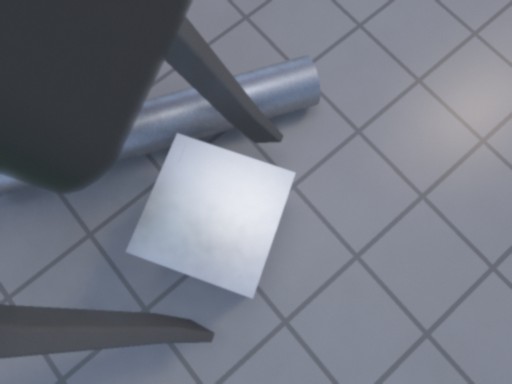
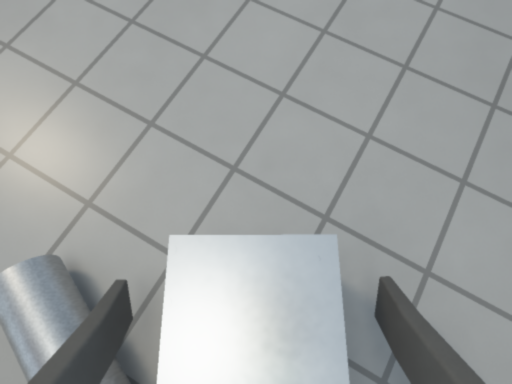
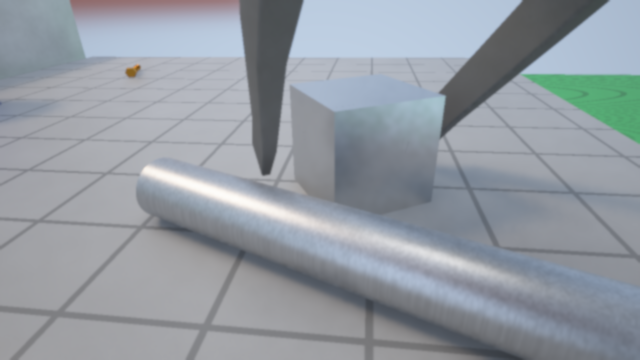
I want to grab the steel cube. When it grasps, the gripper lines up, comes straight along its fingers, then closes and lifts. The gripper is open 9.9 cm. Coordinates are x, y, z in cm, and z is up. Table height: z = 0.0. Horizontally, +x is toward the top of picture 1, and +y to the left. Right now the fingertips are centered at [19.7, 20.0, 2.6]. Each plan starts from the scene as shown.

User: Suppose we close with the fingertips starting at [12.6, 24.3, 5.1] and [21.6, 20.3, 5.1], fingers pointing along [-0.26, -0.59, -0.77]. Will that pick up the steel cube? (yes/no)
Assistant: no

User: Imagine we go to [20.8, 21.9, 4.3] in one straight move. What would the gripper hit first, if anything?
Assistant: Nothing

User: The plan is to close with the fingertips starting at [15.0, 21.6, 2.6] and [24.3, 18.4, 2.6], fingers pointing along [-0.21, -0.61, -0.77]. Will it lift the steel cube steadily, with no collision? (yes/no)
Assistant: yes

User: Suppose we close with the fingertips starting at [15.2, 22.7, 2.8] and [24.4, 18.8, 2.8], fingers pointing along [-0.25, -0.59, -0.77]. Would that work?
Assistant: Yes.

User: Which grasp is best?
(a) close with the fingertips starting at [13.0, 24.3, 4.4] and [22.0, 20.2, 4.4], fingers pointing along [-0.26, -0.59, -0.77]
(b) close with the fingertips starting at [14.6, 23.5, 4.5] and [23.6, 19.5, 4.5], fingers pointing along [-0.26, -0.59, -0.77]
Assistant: (b)
